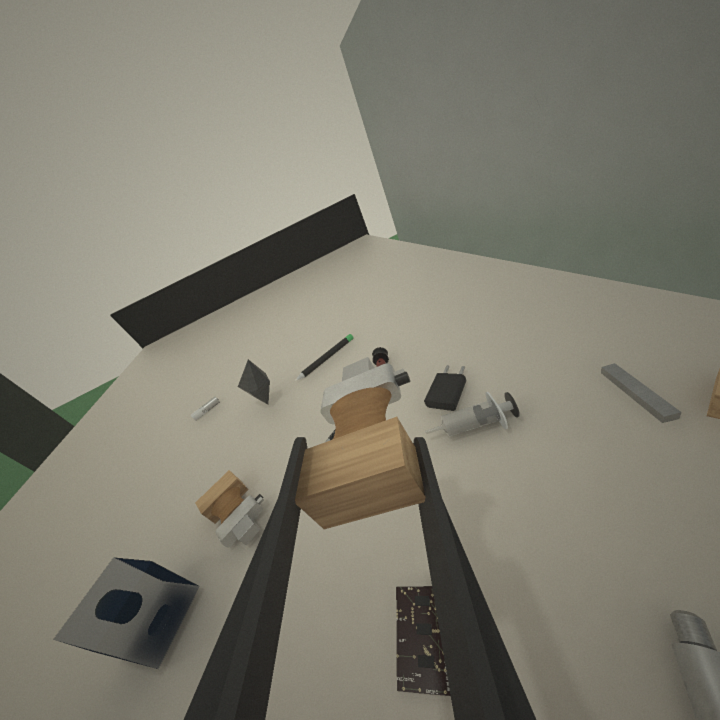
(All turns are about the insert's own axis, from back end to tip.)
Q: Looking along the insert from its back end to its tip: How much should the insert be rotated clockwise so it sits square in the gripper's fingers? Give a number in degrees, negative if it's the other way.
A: 27
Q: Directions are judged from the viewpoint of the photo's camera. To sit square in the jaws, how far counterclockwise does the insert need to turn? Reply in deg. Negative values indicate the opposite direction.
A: -27
